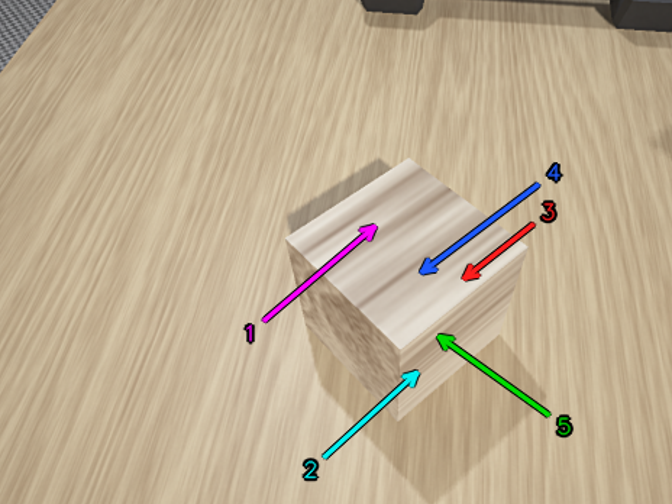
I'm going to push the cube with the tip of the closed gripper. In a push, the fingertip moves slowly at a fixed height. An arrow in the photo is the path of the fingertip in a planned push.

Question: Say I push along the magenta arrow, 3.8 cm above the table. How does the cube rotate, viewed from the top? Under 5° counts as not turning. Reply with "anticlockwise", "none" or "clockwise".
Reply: clockwise
